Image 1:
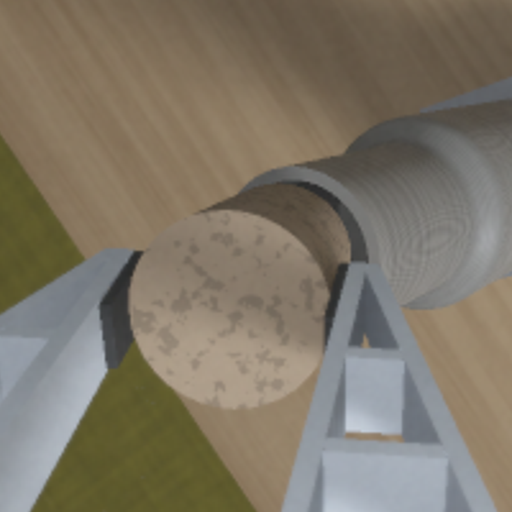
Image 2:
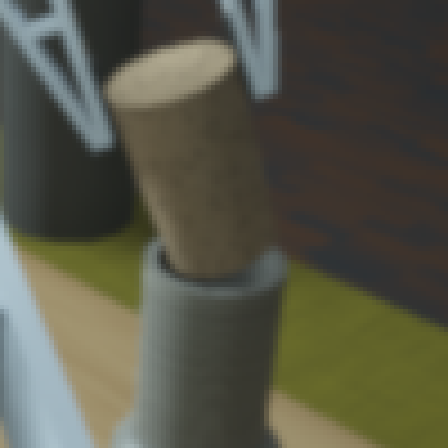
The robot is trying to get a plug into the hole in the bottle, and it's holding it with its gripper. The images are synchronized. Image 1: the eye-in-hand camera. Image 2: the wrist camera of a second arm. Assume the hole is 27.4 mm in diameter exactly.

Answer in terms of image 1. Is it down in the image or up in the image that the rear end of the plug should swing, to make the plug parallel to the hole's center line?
up
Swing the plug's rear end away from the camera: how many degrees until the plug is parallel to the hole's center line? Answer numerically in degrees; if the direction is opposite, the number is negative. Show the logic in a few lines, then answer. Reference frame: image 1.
Tip at x=280, y=254
30 mm back along its center line: x=247, y=291
If it were straight, that would be at x=181, y=289
The difference has a component of 53.8 px toward the camera
At about 5.53 px/mm, that's 53.8 / 5.53 = 9.7 mm
Its rear end leans asin(9.7 / 30) = 19° that way, so its tip points away from the camera
=> 19
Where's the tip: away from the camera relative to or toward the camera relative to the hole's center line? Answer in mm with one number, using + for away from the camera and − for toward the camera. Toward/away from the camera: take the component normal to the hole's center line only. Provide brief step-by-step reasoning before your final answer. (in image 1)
Image 1: tip at x=280, y=254, hole at x=298, y=258
Image 2: tip at x=224, y=245, hole at x=216, y=260
Let g be the gap along the axis, d the offset away from image 1's camera, and s the offset downward in image 1
s ≈ -1.6 mm
In image 1 it looks 2.7 mm out along the axis: 0.51 g + 0.86 d + 0.01 s = 2.7
In image 2 it looks 3.4 mm out along the axis: 0.89 g + 0.26 d + 0.38 s = 3.4
Solving: g = 4.3 mm, d = 0.6 mm
=> 0.6
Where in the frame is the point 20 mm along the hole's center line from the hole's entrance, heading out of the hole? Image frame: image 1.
x=238, y=280
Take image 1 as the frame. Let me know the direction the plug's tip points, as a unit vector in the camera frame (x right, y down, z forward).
[0.03, -0.29, 0.96]
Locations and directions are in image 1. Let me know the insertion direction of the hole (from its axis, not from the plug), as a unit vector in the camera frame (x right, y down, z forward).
[0.38, -0.28, 0.88]
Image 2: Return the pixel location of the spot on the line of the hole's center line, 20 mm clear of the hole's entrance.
x=224, y=178
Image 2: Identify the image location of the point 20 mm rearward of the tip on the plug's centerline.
x=199, y=167
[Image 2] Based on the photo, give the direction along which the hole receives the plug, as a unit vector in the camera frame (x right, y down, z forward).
[-0.01, 0.94, 0.34]
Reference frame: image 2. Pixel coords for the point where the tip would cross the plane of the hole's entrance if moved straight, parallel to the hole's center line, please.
x=222, y=262
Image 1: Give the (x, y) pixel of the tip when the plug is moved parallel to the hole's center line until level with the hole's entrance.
x=293, y=250
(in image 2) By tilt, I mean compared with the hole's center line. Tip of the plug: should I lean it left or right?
Left.
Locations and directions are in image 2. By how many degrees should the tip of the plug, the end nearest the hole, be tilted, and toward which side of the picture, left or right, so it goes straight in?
20° to the left
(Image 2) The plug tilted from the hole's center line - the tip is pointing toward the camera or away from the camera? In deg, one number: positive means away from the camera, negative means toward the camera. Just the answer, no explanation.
5
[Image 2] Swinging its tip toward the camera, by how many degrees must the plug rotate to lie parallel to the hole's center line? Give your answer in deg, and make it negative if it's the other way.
5
